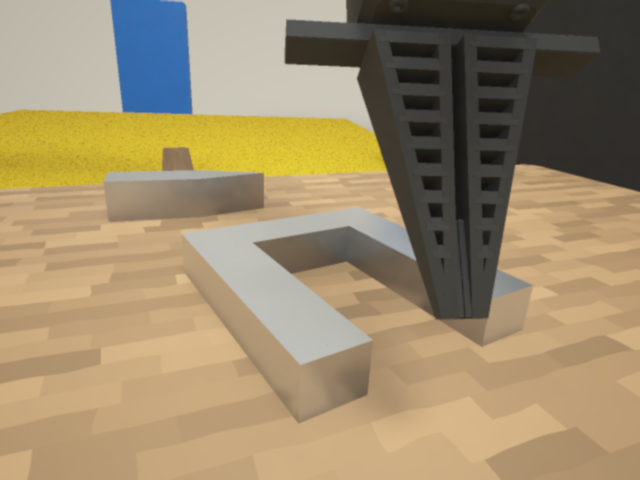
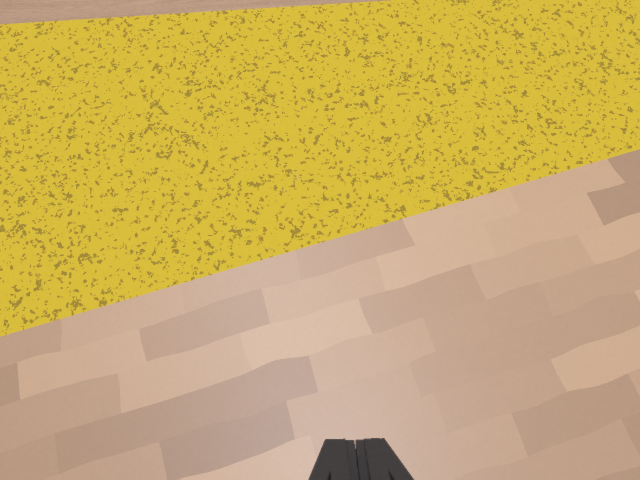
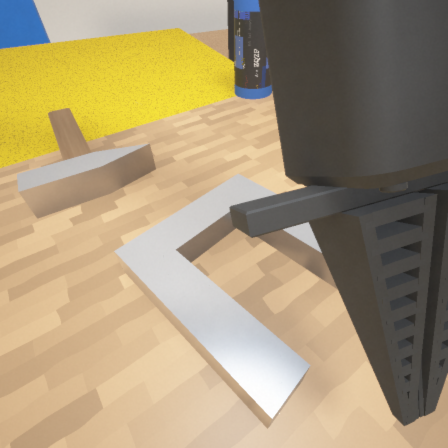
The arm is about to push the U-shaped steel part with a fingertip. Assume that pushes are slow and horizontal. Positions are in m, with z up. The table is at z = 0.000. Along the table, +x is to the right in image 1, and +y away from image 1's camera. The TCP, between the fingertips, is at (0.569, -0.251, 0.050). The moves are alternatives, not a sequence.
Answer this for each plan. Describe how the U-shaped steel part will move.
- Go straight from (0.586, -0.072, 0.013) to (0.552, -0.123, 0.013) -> It slides along with almost no turn.
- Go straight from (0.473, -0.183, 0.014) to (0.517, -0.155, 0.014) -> It slides along with almost no turn.
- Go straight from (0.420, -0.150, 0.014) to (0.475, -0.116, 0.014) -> It slides, and turns clockwise by about 15° (seen from above).
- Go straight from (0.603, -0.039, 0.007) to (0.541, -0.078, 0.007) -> It slides, and turns counterclockwise by about 10° (seen from above).
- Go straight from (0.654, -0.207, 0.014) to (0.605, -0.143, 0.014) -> It slides, and turns counterclockwise by about 15° (seen from above).
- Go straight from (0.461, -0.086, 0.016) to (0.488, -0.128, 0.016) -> It slides, and turns counterclockwise by about 10° (seen from above).
